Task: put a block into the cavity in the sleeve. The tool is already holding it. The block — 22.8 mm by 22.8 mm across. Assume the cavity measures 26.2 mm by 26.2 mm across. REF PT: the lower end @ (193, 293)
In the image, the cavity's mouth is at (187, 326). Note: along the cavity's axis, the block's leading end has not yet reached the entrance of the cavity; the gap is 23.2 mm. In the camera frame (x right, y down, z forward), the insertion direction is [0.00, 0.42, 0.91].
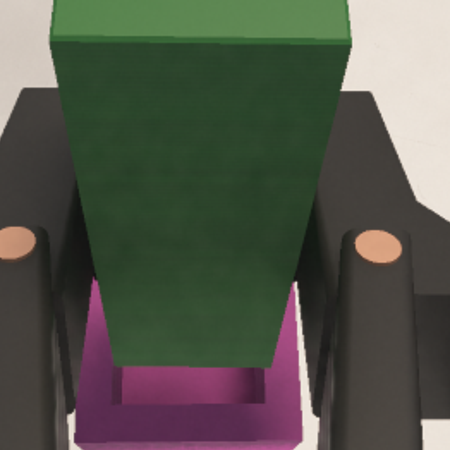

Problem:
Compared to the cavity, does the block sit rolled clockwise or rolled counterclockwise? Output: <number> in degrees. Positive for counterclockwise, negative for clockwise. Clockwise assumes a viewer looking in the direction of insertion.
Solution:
-1
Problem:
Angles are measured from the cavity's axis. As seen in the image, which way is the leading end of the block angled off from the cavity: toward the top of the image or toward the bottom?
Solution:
bottom
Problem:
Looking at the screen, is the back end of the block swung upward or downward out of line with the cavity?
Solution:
upward
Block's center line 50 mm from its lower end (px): (197, 118)
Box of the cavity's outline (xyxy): [111, 253, 265, 404]
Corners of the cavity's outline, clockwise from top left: (114, 254), (259, 253), (265, 403), (111, 404)
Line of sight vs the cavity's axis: 12 degrees
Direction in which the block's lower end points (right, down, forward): [-0.01, 0.54, 0.84]
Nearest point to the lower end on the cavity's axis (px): (187, 294)
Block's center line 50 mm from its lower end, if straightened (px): (194, 178)
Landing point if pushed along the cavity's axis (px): (193, 325)
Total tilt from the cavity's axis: 8 degrees
